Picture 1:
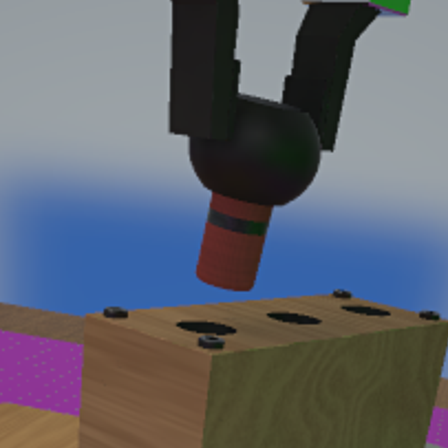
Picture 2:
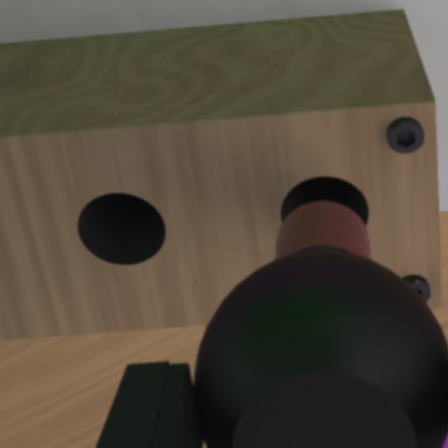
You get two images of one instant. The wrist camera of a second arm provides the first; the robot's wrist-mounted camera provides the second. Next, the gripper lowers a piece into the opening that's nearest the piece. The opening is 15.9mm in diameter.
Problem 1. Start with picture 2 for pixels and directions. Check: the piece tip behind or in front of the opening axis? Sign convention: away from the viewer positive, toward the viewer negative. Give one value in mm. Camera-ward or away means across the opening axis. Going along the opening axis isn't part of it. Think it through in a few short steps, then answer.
Picture 2: tip at [322, 241], opening at [324, 213]
Picture 1: tip at [224, 281], opening at [206, 327]
Let g be the gap along the axis, d the offset away from picture 2's camera, and s the offset to the right in picture 2
s ≈ -0.5 mm
In picture 2 it looks 4.2 mm out along the axis: 0.6 g + 0.8 d = 4.2
In picture 1 it looks 11.5 mm out along the axis: 0.98 g + 0.14 d - 0.14 s = 11.5
Solving: g = 12.2 mm, d = -3.9 mm
Final answer: -3.9
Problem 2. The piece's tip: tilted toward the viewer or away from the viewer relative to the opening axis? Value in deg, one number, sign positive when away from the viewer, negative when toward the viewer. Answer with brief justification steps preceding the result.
Tip at [322, 241]
30 mm back along its center line: [323, 375]
If it were straight, that would be at [327, 403]
The difference has a component of 26.1 px toward the viewer
At about 6.17 px/mm, that's 26.1 / 6.17 = 4.2 mm
Its back end leans asin(4.2 / 30) = 8° that way, so its tip points away from the viewer
Final answer: +8
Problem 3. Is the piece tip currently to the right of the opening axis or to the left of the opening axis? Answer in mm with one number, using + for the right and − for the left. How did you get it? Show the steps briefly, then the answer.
Tip at [322, 241], opening at [324, 213]
Gap along the axis ≈ 12.2 mm
Pushed straight in, it lands at [321, 195]
Its miss has a component of 2.6 px to the left
Scale that way ≈ 5.62 px/mm
Offset = 2.6 / 5.62 = 0.5 mm
Final answer: -0.5
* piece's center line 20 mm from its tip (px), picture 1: [243, 198]
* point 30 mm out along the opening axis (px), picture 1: [220, 203]
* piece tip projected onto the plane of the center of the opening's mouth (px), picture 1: [218, 330]
